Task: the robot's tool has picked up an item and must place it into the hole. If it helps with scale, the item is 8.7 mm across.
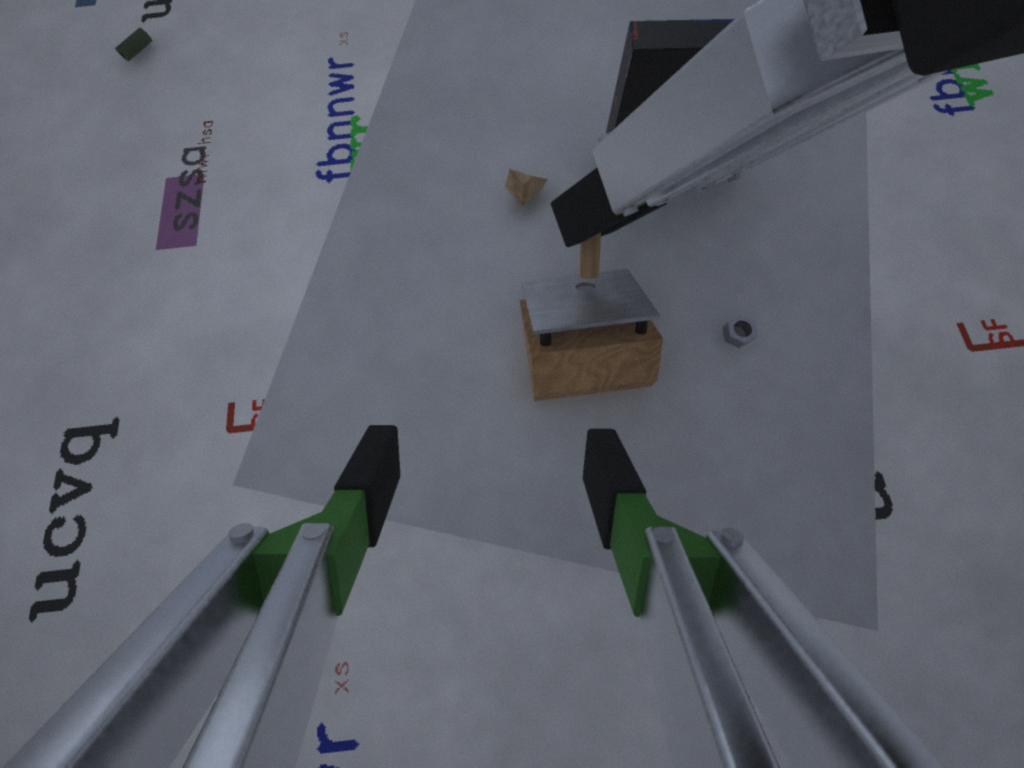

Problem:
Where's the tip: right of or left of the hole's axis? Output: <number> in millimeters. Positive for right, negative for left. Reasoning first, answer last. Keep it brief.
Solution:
Tip at (589, 275), hole at (585, 286)
Gap along the axis ≈ 6.8 mm
Pushed straight in, it lands at (589, 288)
Its miss has a component of 3.6 px right
Scale that way ≈ 2.17 px/mm
Offset = 3.6 / 2.17 = 1.7 mm
So: 1.7

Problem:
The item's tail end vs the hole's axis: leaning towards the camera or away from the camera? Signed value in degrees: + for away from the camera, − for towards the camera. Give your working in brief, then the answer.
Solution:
If it were straight, the item would be seen about 64° from end-on
It's seen about 66° from end-on
Its tail end leans 66 - 64 = 2° away from the camera, so its tip points towards the camera
So: 2

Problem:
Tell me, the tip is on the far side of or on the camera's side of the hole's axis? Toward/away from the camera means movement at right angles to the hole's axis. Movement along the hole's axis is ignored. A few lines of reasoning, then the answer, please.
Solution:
Tip at (589, 275), hole at (585, 286)
Gap along the axis ≈ 6.8 mm
Pushed straight in, it lands at (589, 288)
Its miss has a component of 2.2 px towards the camera
Scale that way ≈ 0.99 px/mm
Offset = 2.2 / 0.99 = 2.2 mm
So: Camera's side
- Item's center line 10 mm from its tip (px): (590, 254)
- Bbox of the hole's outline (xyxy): [575, 282, 595, 291]
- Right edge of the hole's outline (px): (595, 286)
